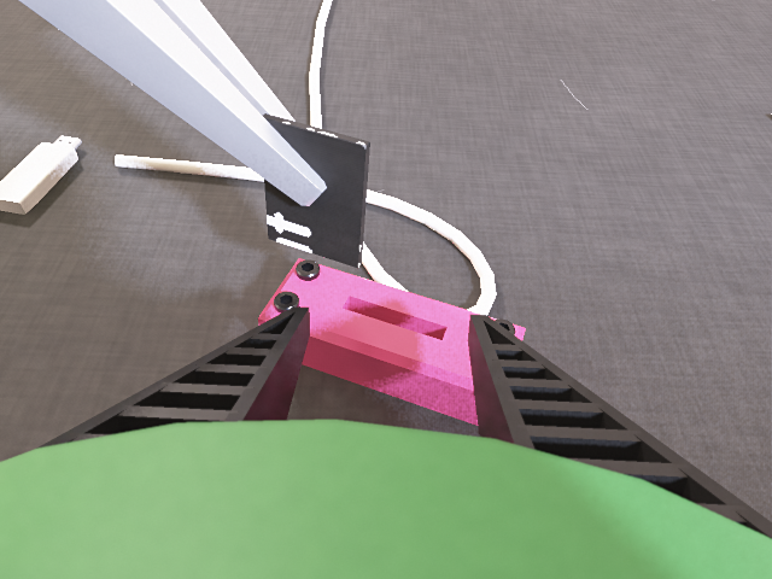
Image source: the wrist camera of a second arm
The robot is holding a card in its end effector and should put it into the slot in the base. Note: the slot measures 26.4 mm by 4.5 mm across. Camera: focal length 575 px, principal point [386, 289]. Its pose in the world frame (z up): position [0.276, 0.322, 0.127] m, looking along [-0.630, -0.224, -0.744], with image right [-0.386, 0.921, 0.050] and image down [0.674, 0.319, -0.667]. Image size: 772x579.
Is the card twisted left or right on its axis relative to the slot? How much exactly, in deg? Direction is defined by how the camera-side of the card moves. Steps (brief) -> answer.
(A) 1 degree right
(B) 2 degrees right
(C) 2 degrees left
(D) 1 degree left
Across its bottom, its midline runs from [270, 237] to [360, 266]
Matched to the slot, that would run from [269, 238] to [360, 265]
So it's rolled about 2° left
Final answer: C
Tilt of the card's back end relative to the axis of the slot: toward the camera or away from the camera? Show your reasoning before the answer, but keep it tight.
If it were straight, the card would be seen about 46° from end-on
It's seen about 51° from end-on
Its back end leans 51 - 46 = 5° away from the camera, so its bottom points toward the camera
Final answer: away
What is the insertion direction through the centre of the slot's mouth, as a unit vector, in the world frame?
[0.00, 0.00, -1.00]
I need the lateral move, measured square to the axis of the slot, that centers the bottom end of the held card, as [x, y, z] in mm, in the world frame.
[0.0, 21.8, 0.0]
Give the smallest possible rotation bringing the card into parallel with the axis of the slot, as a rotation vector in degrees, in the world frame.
[0, 6, 0]
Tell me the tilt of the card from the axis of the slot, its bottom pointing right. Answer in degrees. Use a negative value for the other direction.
-2
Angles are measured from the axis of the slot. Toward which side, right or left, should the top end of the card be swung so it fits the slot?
left
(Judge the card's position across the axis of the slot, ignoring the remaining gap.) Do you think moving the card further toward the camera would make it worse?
No
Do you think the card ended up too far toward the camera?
No
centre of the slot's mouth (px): [394, 317]
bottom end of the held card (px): [314, 251]
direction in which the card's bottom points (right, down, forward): [-0.08, 0.74, 0.67]
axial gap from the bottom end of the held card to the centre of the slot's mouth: 13.8 mm
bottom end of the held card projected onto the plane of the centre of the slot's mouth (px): [316, 289]
